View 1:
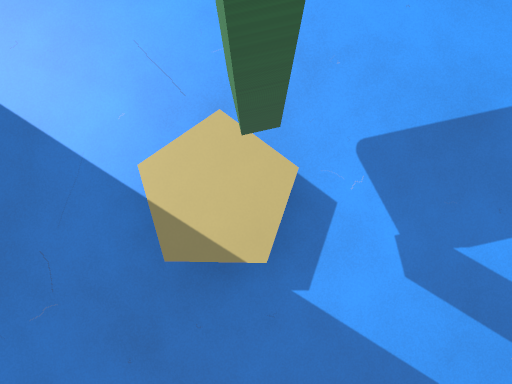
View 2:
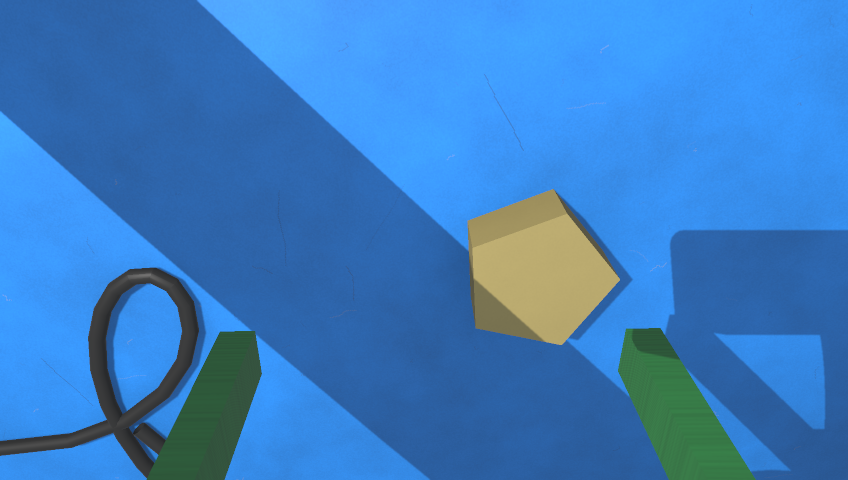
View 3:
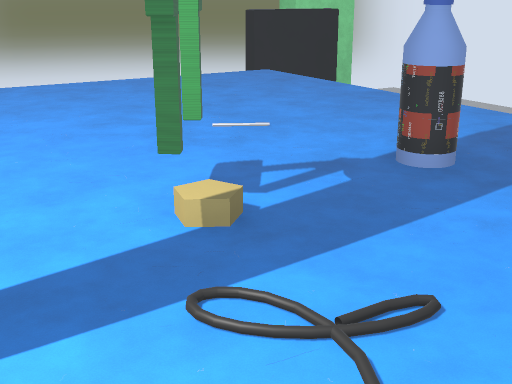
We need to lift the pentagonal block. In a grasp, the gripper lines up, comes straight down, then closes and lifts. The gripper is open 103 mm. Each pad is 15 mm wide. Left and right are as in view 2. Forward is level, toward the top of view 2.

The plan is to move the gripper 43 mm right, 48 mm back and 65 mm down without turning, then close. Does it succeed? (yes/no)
no

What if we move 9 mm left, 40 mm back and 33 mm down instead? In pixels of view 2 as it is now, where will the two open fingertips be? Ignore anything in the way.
(269, 383) and (550, 380)

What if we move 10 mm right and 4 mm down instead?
(298, 341) and (651, 339)

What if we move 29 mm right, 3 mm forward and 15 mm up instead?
(355, 374) and (749, 371)

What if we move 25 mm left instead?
(169, 351) and (532, 348)

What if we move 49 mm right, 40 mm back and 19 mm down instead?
(430, 407) and (727, 405)
